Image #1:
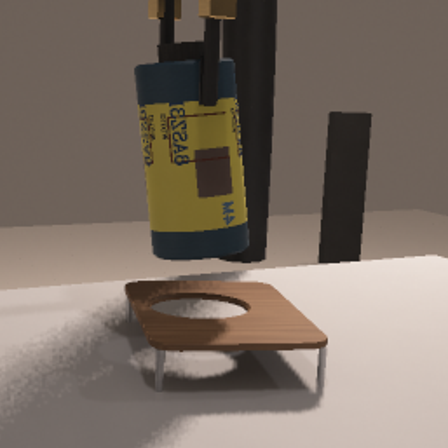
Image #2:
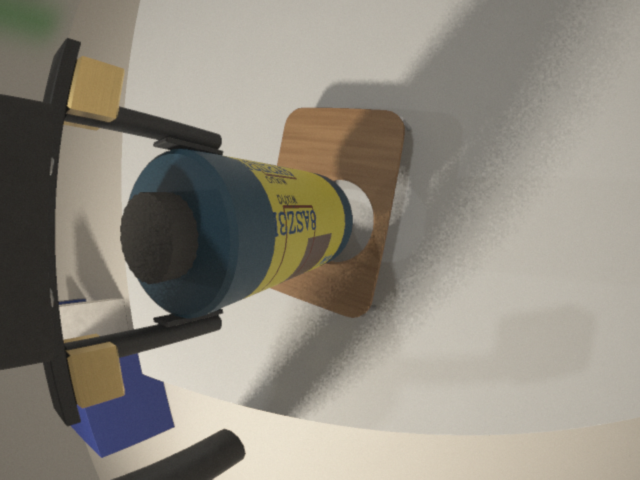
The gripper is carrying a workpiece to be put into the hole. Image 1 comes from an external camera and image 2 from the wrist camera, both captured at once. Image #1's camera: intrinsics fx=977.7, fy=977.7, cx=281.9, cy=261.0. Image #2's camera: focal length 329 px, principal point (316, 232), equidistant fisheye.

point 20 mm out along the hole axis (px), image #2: (321, 219)
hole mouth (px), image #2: (333, 220)
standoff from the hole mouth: 37.4 mm
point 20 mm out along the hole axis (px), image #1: (200, 276)
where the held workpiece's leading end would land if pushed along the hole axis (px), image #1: (198, 304)
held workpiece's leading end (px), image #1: (201, 251)
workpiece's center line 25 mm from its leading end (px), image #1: (198, 215)
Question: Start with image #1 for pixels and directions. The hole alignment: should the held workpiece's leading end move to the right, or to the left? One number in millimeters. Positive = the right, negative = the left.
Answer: 0.3
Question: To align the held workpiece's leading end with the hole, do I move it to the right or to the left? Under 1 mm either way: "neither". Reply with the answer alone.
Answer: neither
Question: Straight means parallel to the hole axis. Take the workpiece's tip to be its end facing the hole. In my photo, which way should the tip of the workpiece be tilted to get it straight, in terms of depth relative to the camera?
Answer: Away from the camera
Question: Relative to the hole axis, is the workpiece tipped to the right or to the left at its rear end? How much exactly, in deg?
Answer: 8° left
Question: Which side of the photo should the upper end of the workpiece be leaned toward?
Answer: The right.
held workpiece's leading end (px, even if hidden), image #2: (309, 219)
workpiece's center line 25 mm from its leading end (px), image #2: (292, 221)
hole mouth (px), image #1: (199, 304)
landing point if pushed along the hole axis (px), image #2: (333, 221)
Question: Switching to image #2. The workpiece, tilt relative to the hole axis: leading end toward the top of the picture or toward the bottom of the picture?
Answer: up
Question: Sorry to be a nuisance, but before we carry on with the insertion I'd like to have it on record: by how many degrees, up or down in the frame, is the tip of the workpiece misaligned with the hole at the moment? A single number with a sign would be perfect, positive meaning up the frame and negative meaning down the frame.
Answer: +4°
